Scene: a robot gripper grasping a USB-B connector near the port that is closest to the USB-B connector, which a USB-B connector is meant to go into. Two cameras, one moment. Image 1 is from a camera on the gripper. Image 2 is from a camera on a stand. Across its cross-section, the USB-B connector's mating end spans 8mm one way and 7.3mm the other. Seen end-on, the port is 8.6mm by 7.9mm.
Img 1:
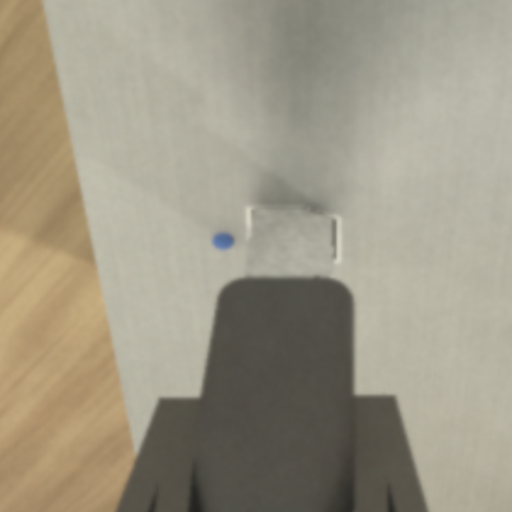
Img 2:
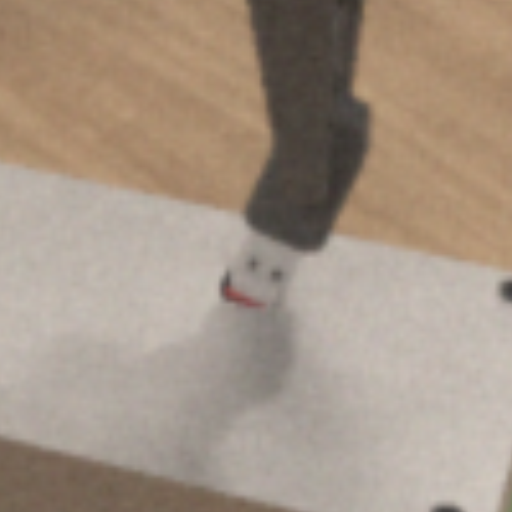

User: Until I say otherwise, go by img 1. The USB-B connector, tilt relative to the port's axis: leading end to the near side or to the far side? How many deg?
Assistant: 15° to the far side
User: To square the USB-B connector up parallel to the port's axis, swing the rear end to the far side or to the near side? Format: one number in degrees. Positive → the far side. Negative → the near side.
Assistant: 15
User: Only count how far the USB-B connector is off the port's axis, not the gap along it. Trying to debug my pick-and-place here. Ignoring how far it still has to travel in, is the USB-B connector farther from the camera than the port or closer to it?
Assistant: Closer
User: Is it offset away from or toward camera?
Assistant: Toward
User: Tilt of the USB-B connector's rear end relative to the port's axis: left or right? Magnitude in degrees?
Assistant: 1° left
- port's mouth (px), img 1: (294, 239)
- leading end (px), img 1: (294, 243)
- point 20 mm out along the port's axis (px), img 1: (285, 437)
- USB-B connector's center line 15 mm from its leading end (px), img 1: (285, 355)
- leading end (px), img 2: (256, 285)
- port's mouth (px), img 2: (249, 290)
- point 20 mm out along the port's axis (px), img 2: (261, 174)
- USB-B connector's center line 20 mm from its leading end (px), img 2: (306, 180)
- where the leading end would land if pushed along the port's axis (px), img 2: (255, 292)
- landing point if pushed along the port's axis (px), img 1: (294, 233)
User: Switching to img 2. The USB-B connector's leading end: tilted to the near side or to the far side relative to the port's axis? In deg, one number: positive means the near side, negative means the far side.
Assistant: -2
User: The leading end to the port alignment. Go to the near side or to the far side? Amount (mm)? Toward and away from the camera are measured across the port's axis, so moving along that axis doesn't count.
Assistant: 0.2 mm to the far side
